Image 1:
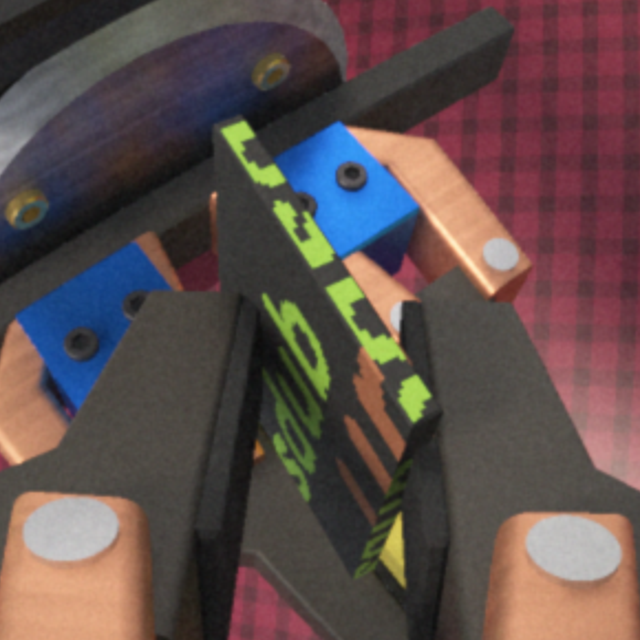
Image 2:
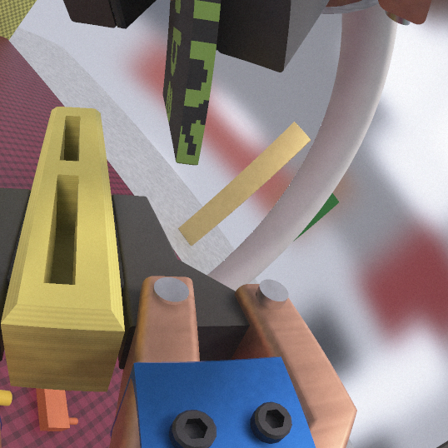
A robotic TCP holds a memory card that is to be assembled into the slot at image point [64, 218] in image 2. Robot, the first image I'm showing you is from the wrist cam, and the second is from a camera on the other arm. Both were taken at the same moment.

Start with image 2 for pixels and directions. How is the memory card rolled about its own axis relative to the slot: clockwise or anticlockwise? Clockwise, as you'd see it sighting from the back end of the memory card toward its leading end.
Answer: Clockwise
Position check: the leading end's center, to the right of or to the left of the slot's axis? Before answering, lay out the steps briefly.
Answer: Leading end at [176, 122], slot at [64, 218]
Gap along the axis ≈ 15.4 mm
Pushed straight in, it lands at [155, 224]
Its miss has a component of 91.1 px to the right
Scale that way ≈ 7.11 px/mm
Offset = 91.1 / 7.11 = 12.8 mm
Answer: Right
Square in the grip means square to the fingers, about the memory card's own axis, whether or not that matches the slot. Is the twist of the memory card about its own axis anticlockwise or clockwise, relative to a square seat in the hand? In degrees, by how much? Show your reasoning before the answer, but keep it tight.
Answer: Across its leading end, its midline runs from [167, 121] to [184, 123]
Square in the fingers, that would run from [168, 119] to [183, 124]
So it's rolled about 32° anticlockwise
Answer: Anticlockwise, 32°
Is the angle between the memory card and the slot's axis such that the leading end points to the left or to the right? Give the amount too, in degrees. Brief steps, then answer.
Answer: Leading end at [176, 122]
10 mm back along its center line: [185, 40]
If it were straight, that would be at [188, 41]
The difference has a component of 3.7 px to the left
At about 8.79 px/mm, that's 3.7 / 8.79 = 0.4 mm
Its back end leans asin(0.4 / 10) = 2° that way, so its leading end points to the right
Answer: Right, 2°
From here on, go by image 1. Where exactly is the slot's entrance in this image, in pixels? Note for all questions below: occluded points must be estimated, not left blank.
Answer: [390, 442]
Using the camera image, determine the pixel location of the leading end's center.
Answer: [294, 459]
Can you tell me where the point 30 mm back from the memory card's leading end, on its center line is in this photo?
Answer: [316, 271]
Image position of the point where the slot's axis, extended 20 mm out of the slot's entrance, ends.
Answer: [413, 358]
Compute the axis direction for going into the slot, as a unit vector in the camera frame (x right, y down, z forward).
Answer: [-0.02, 0.46, 0.89]
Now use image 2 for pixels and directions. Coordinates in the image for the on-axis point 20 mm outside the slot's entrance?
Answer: [71, 74]
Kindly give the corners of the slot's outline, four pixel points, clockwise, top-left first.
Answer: [57, 174], [78, 175], [75, 284], [43, 282]
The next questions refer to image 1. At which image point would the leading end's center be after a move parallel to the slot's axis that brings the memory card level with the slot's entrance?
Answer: [293, 511]
